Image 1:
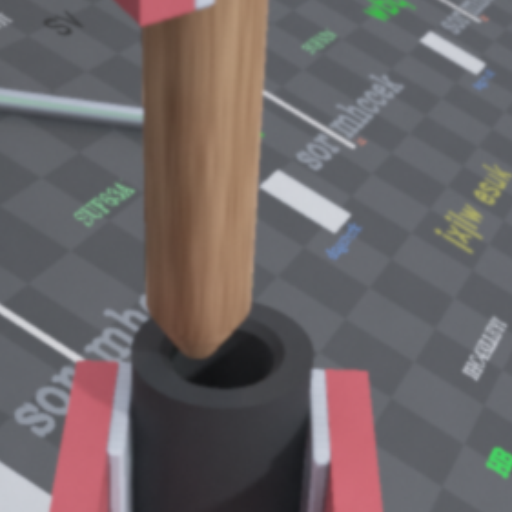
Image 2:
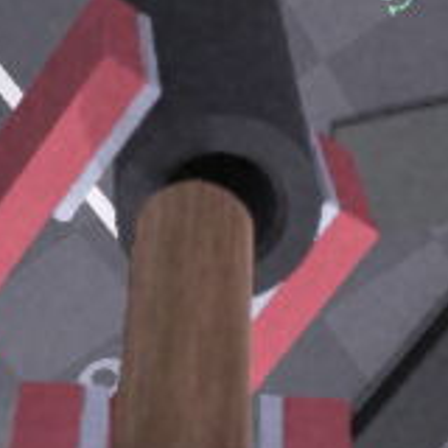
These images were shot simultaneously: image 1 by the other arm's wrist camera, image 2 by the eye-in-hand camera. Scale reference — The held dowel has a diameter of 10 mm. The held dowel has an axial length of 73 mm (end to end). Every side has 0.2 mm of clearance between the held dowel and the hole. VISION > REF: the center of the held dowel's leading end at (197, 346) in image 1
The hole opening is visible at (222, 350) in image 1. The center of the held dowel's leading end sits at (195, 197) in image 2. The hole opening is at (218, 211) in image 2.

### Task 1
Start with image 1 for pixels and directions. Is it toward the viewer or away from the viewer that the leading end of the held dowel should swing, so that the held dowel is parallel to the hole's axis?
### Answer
toward
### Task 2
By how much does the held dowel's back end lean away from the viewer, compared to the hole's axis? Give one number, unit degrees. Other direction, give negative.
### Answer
-7
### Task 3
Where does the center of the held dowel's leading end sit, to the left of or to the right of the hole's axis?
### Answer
left
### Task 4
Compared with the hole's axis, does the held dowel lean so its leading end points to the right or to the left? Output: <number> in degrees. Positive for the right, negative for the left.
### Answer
0
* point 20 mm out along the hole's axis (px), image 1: (229, 168)
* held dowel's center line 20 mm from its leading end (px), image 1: (200, 179)
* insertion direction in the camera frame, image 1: [-0.01, 0.78, 0.63]
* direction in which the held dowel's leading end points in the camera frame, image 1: [-0.01, 0.70, 0.72]
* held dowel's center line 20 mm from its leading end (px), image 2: (188, 326)
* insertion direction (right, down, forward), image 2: [0.00, -0.52, 0.85]
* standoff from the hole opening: 0.3 mm
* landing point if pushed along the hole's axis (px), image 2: (195, 196)
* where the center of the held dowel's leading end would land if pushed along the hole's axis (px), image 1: (197, 348)
